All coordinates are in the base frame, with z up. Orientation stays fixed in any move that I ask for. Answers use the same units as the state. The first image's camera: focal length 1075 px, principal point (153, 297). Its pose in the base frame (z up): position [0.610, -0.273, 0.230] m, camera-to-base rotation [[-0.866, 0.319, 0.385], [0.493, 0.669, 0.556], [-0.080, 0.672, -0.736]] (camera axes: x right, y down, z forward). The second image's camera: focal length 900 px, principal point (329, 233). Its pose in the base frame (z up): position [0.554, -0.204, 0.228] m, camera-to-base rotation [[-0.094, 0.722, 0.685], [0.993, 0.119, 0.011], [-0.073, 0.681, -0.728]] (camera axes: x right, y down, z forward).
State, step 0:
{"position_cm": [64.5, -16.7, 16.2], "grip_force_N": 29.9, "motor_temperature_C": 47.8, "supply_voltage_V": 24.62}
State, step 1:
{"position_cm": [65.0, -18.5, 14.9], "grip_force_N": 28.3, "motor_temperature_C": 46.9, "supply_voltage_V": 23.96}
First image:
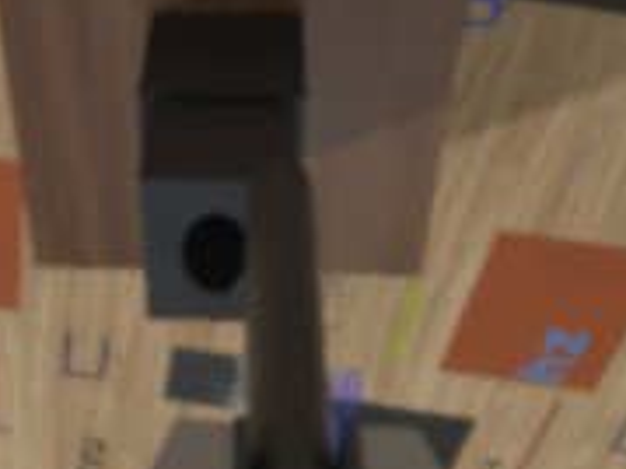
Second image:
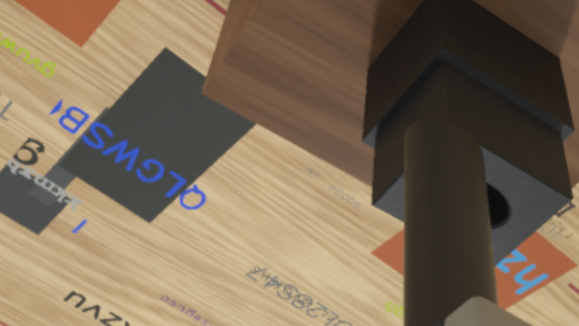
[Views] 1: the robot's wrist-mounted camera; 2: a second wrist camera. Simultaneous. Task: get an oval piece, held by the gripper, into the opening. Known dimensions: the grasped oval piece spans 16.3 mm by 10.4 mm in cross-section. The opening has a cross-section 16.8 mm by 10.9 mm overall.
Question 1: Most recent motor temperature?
46.9 C
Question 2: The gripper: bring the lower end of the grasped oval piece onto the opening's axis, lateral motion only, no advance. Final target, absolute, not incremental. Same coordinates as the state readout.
[66.5, -17.7, 14.9]
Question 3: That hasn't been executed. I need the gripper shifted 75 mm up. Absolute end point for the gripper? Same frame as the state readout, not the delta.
[65.0, -18.5, 22.4]
